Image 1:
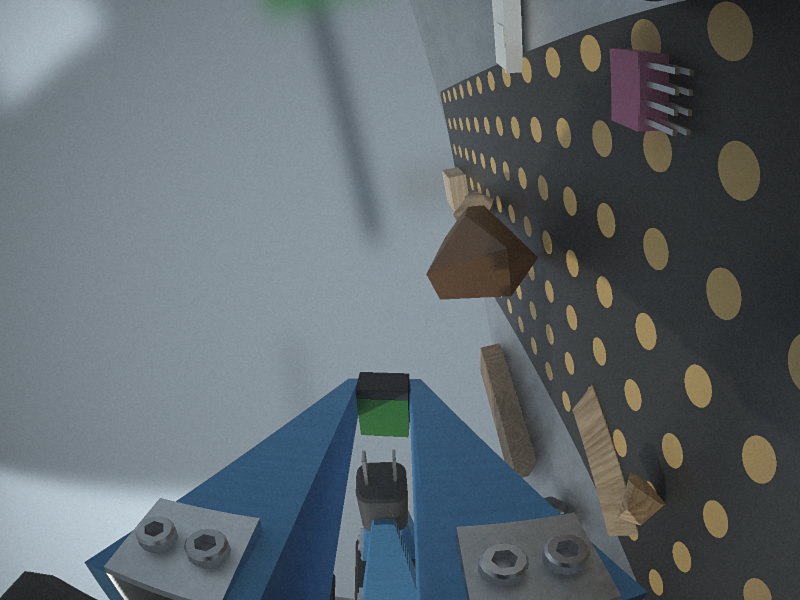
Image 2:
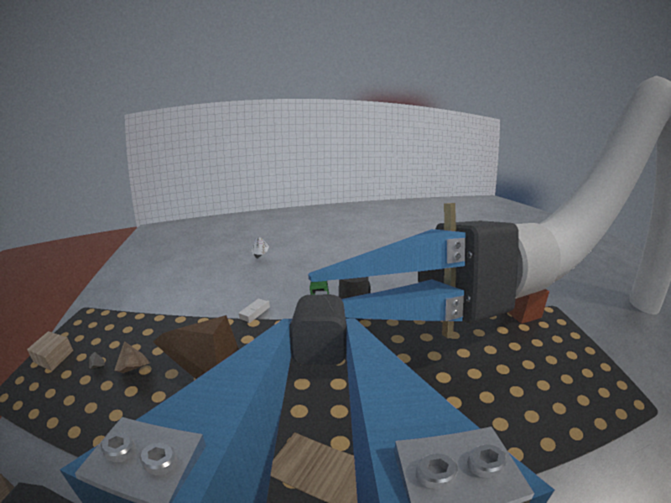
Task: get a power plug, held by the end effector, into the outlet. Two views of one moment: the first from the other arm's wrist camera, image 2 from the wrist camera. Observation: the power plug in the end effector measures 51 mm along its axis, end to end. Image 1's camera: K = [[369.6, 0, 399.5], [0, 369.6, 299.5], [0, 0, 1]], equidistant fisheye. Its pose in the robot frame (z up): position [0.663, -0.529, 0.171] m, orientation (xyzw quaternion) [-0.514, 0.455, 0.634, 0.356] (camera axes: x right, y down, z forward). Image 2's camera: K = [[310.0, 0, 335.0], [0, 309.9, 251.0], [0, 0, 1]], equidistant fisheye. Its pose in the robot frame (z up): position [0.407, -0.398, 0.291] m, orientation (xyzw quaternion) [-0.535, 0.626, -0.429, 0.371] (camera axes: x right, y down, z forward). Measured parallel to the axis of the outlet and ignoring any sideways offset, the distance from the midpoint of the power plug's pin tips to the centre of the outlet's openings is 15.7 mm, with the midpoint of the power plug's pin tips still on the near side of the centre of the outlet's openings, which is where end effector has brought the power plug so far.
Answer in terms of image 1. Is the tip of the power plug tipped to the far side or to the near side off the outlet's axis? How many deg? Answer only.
0.0°

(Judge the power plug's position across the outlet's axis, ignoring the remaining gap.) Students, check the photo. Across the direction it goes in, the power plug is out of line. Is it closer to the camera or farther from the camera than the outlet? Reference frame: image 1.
Closer

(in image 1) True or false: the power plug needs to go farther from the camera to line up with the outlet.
True

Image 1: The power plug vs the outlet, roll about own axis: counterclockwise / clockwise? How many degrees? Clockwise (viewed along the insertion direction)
clockwise, 7.2°

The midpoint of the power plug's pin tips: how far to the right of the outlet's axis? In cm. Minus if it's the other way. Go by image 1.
-0.40

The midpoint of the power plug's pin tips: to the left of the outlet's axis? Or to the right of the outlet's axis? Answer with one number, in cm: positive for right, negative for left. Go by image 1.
-0.40

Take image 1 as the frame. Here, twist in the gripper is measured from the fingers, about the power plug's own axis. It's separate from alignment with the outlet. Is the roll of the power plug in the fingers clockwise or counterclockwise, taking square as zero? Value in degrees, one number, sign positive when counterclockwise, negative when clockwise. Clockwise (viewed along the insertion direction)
0.0
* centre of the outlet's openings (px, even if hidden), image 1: [386, 427]
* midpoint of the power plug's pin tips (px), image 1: [378, 455]
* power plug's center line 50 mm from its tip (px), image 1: [384, 513]
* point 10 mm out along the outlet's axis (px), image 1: [387, 443]
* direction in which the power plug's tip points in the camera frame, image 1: [-0.02, -0.89, -0.46]
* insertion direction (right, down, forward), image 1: [-0.02, -0.89, -0.46]
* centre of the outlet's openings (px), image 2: [319, 300]
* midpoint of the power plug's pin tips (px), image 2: [321, 303]
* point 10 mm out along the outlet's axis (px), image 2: [319, 306]
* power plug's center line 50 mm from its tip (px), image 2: [318, 342]
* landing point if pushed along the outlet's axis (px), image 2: [322, 294]
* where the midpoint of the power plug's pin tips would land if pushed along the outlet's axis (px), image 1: [376, 430]
